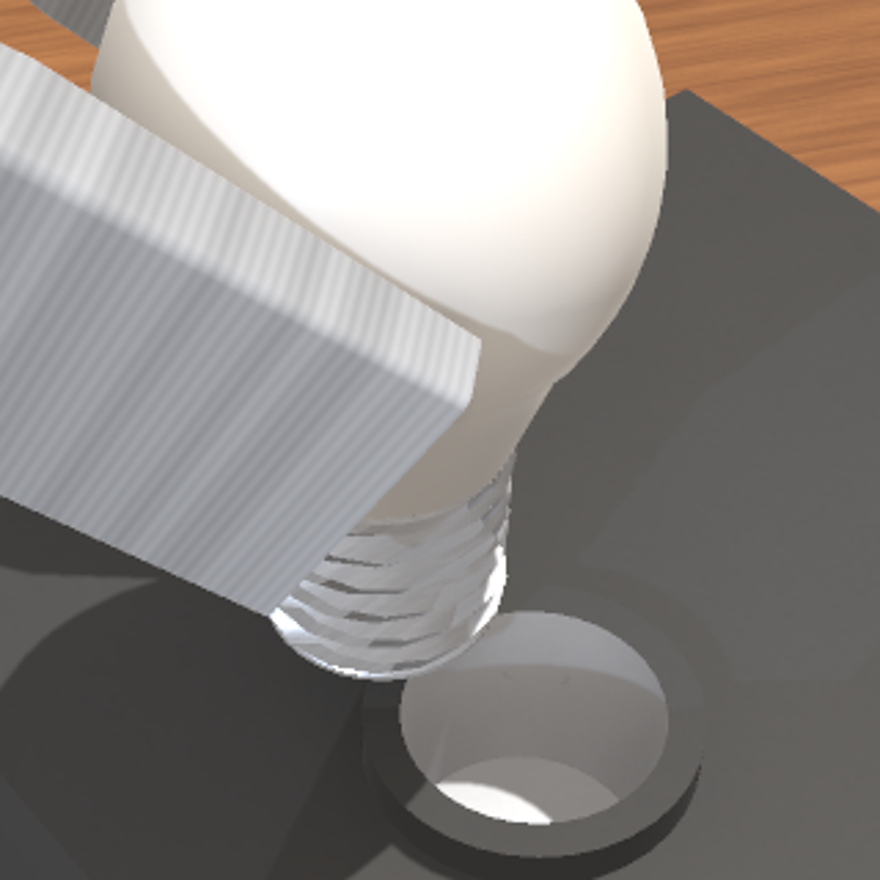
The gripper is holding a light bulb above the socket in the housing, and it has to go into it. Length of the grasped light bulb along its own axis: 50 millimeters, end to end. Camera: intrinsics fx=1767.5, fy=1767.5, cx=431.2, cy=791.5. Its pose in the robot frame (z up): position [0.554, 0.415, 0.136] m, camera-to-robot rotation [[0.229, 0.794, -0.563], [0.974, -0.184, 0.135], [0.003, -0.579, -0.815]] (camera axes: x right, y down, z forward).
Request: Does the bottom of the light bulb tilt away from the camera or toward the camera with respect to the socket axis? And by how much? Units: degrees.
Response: away, 4°

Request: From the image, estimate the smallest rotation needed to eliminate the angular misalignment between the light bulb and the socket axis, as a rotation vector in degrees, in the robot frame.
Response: [0, -4, 0]

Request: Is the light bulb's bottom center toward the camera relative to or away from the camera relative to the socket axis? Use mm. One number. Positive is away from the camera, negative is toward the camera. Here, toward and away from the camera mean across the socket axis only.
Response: 8.8

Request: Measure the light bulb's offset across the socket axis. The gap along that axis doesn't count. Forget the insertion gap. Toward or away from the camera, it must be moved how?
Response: Toward the camera

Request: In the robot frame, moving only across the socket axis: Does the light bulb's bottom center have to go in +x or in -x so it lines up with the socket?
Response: +x

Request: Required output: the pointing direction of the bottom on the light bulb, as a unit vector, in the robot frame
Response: [-0.06, 0.00, -1.00]

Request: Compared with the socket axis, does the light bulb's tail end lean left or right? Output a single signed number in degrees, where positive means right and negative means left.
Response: 1

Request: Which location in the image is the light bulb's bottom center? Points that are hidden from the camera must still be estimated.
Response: (382, 587)

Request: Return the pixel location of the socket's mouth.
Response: (533, 712)

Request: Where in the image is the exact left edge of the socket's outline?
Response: (400, 709)

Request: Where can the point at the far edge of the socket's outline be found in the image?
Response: (533, 611)

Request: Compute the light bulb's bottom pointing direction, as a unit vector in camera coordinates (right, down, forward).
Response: [-0.02, 0.53, 0.85]

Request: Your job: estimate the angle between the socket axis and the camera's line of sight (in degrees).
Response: 38°

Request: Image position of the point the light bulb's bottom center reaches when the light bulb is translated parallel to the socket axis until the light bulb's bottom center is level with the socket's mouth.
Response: (382, 609)
